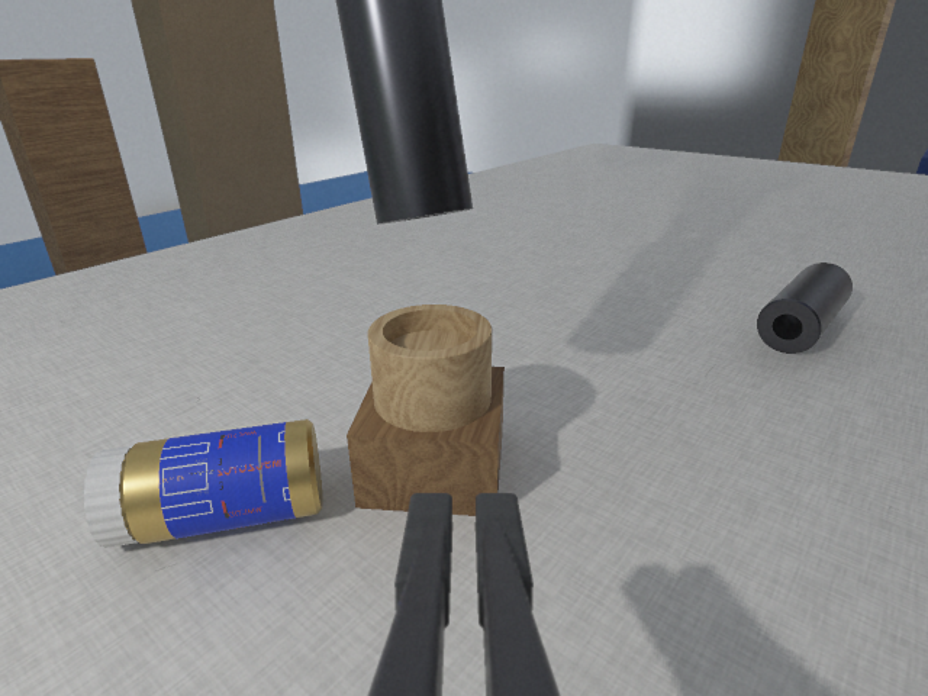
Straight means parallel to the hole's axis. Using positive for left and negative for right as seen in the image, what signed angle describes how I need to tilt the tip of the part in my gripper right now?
7°

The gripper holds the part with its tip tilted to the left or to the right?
The tip is tilted to the right.

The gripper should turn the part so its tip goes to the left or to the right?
So the tip goes to the left.

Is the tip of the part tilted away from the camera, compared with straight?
No

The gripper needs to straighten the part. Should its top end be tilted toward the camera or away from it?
toward

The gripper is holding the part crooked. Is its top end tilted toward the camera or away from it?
away
